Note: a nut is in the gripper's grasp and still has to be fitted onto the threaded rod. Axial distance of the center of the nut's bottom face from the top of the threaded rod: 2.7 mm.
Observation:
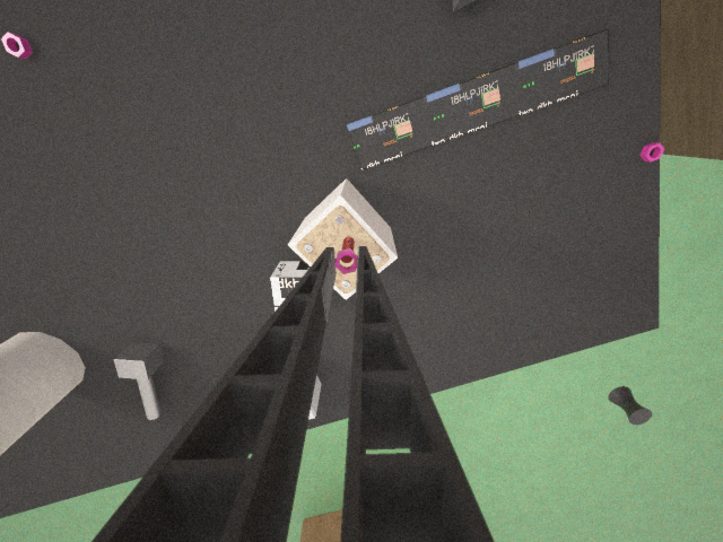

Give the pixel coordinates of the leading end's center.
(346, 259)
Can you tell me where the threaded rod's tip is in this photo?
(346, 257)
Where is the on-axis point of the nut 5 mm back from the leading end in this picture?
(347, 262)
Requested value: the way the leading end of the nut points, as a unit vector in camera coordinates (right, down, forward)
[-0.10, -0.30, 0.95]
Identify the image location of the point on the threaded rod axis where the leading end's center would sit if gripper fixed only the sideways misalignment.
(346, 259)
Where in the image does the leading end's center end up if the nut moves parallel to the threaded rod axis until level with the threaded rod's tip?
(347, 257)
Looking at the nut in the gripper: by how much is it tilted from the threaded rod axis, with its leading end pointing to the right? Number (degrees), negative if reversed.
-3
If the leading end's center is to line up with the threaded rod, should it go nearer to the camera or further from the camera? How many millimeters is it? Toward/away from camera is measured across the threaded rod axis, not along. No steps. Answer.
0.0 mm
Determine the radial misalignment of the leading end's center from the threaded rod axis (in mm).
0.2
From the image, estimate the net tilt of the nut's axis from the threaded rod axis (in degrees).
10
